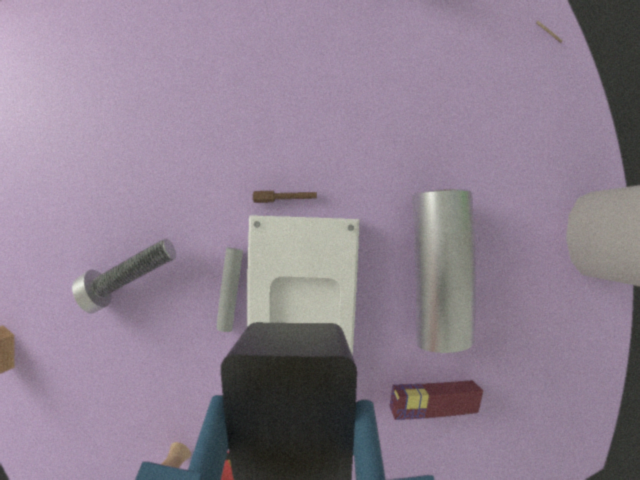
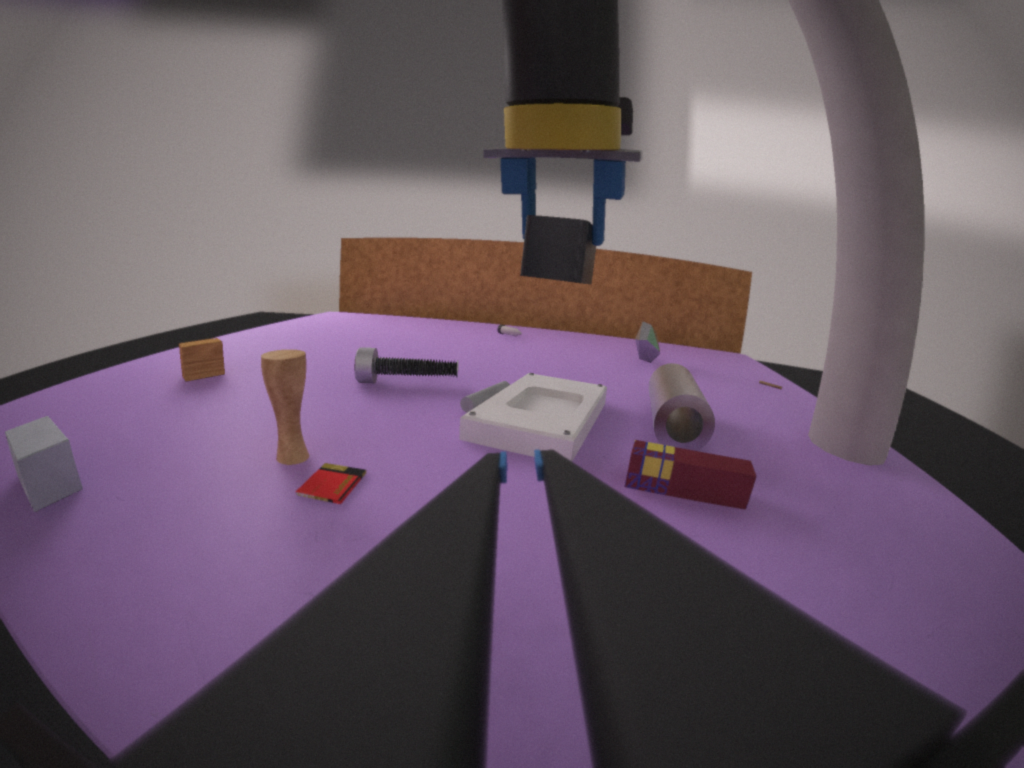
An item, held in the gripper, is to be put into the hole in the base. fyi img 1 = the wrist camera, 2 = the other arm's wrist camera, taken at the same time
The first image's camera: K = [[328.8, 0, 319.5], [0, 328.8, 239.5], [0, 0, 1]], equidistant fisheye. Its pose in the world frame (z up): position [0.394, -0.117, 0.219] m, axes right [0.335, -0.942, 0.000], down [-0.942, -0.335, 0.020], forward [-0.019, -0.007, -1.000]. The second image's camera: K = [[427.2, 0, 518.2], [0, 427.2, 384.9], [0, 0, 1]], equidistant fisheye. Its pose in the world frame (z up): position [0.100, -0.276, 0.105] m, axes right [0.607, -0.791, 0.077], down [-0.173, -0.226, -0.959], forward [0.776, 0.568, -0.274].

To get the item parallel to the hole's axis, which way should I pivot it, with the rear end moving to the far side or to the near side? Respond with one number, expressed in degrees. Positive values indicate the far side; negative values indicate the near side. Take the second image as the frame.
-1
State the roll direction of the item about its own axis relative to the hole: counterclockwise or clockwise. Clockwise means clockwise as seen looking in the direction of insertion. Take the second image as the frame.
counterclockwise
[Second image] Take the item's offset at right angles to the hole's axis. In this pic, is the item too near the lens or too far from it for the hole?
Too near
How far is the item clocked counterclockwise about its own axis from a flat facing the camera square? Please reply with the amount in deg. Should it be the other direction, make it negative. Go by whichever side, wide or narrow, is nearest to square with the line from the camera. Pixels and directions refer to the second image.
-13
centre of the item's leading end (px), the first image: (294, 381)
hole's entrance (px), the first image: (304, 320)
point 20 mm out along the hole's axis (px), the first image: (302, 329)
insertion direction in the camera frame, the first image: [0.00, -0.02, 1.00]
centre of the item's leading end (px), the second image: (557, 280)
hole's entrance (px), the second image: (547, 400)
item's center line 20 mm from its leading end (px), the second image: (561, 249)
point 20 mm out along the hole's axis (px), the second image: (550, 372)
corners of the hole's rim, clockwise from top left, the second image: (502, 405), (529, 385), (587, 395), (569, 418)
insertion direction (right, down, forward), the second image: [-0.08, 0.96, 0.27]
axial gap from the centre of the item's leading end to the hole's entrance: 82 mm
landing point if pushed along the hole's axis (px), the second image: (546, 401)
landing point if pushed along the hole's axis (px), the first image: (304, 326)
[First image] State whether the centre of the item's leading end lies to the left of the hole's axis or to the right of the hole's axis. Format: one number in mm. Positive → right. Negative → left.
1
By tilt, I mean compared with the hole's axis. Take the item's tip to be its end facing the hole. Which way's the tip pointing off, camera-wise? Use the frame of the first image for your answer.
Away from the camera.
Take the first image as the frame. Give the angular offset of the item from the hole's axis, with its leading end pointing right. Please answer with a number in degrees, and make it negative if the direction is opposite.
-1
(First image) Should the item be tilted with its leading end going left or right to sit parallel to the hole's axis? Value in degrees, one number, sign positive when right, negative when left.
1
